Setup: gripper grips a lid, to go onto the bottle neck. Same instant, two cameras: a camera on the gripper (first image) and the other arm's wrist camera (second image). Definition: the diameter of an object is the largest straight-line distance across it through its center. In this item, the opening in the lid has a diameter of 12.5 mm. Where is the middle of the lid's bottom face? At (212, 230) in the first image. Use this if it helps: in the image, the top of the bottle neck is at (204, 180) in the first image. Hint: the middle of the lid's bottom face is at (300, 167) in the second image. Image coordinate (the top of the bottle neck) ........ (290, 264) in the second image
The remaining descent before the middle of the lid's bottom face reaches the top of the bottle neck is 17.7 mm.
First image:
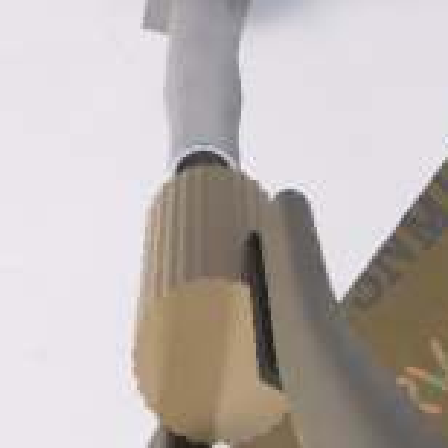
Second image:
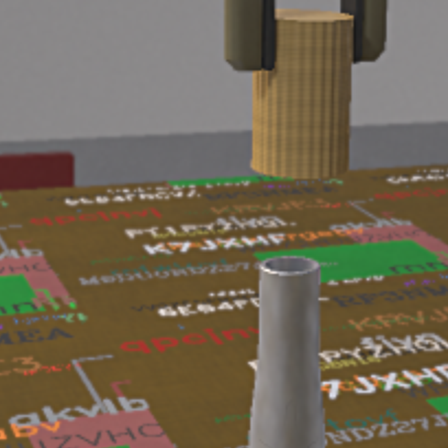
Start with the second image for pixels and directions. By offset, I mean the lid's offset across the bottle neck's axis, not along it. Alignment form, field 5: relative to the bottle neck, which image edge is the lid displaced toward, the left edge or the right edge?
Right edge

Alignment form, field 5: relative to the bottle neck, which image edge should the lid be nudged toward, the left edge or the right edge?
Left edge

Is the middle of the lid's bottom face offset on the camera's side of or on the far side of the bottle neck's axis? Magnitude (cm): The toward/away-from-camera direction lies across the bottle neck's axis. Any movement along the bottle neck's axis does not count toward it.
0.10 cm to the far side
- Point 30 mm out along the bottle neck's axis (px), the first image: (206, 296)
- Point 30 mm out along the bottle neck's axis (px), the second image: (293, 99)
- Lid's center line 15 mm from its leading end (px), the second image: (302, 83)
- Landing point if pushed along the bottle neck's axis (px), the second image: (298, 263)
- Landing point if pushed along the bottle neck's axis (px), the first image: (210, 170)
